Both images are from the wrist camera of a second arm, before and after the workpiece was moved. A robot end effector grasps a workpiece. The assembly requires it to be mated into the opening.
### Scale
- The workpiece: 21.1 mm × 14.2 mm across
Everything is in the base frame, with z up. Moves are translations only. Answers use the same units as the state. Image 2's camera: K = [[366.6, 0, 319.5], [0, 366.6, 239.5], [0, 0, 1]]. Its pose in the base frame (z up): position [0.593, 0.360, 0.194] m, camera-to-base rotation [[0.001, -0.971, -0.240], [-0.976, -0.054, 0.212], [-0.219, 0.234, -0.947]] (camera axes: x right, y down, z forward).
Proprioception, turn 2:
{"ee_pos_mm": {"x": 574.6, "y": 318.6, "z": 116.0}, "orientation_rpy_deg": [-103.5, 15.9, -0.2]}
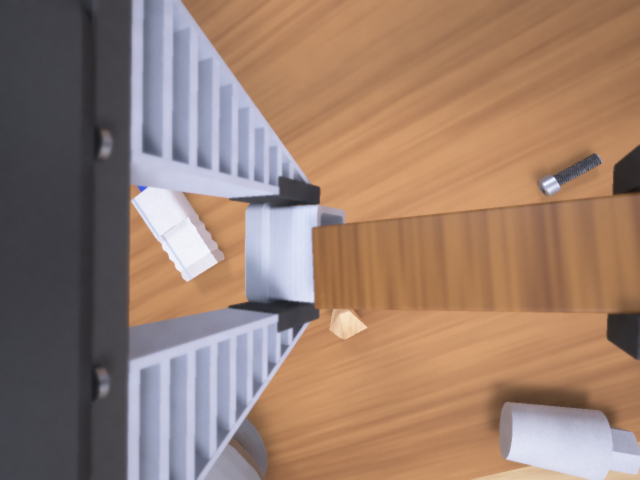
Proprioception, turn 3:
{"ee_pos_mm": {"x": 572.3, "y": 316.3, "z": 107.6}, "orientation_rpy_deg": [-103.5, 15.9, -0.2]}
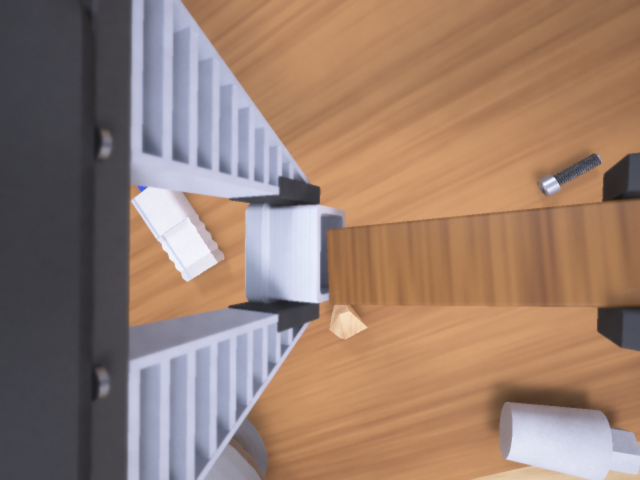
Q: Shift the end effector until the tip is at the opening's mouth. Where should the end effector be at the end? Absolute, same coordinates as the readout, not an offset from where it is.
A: {"x": 576.4, "y": 318.1, "z": 108.3}

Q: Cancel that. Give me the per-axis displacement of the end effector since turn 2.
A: {"x": -2.3, "y": -2.3, "z": -8.4}

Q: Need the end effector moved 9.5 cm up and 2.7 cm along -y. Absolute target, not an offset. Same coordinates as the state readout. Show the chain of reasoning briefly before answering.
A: Now at {"x": 572.3, "y": 316.3, "z": 107.6}
Move by {"x": 0.0, "y": -27.0, "z": 95.0}
x: 572.3 + 0.0 = 572.3
y: 316.3 - 27.0 = 289.3
z: 107.6 + 95.0 = 202.6
Final answer: {"x": 572.3, "y": 289.3, "z": 202.6}
